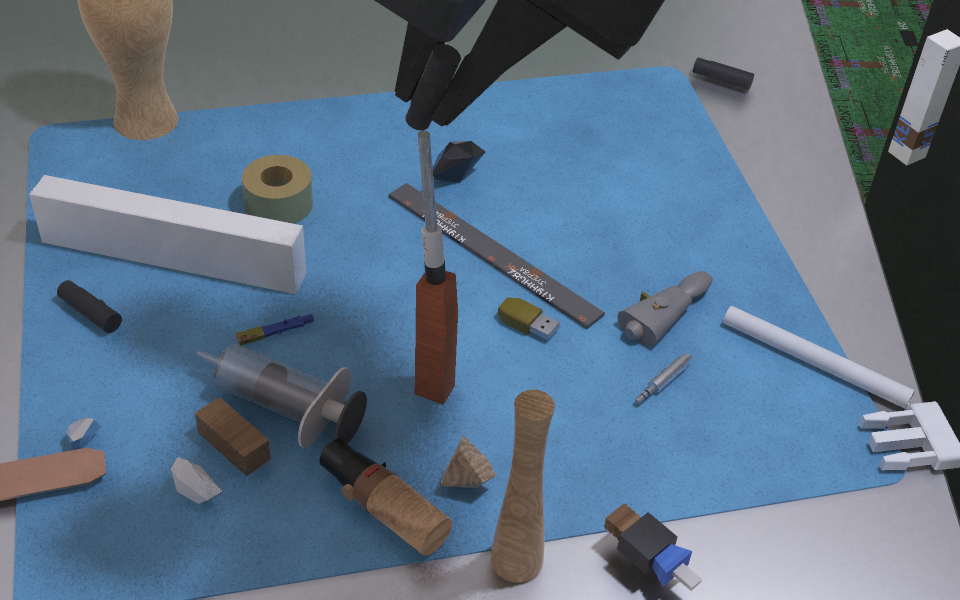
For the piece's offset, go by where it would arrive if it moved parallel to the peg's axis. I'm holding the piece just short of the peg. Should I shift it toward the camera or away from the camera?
I should shift it away from the camera.
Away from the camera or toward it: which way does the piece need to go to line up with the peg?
away
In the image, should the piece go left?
No
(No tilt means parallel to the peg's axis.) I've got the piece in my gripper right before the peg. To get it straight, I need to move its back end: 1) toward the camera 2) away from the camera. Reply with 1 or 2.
2
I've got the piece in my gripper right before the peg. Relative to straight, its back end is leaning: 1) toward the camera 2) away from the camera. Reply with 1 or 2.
1
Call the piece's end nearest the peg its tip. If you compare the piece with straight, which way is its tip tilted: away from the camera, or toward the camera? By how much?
Away from the camera, 13 degrees
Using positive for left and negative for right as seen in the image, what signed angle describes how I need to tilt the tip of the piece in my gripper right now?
-21°
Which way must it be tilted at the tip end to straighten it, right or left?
right
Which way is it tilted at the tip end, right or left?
left
